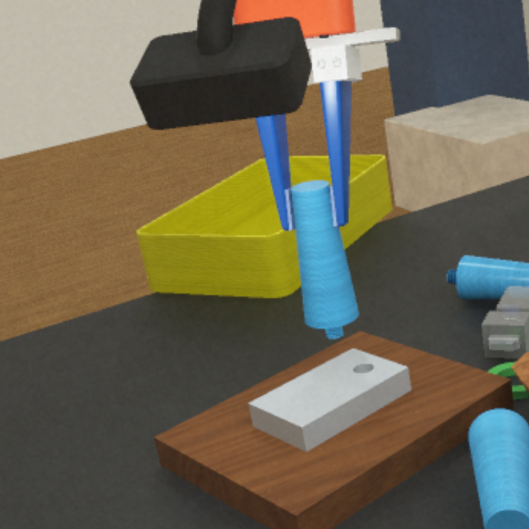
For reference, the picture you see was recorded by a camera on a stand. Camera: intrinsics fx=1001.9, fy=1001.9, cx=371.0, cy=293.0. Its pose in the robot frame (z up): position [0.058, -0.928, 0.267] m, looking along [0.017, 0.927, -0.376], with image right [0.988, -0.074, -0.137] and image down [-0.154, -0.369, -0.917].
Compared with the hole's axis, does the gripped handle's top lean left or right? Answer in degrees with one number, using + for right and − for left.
0
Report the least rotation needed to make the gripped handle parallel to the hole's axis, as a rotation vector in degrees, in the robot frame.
[0, 0, 0]
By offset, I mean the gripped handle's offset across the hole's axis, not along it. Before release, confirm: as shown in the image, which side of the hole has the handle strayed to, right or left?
Left
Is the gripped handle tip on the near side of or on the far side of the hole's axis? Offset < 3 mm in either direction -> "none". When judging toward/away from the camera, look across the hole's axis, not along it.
Far side
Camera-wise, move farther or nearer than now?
Nearer
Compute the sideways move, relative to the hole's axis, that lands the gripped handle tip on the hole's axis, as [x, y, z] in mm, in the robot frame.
[12.7, -24.6, 0.0]
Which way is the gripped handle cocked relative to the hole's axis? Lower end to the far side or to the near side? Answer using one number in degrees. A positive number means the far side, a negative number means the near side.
0
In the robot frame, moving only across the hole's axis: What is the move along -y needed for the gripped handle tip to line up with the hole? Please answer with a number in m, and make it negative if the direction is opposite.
0.0246
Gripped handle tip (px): [335, 335]
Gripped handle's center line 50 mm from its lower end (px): [320, 250]
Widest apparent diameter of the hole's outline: 21 px
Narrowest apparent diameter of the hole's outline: 9 px
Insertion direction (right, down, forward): [0.14, 0.92, 0.38]
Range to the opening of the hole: 53.4 cm
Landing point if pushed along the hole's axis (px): [337, 352]
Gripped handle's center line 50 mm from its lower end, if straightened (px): [320, 250]
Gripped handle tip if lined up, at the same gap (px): [360, 350]
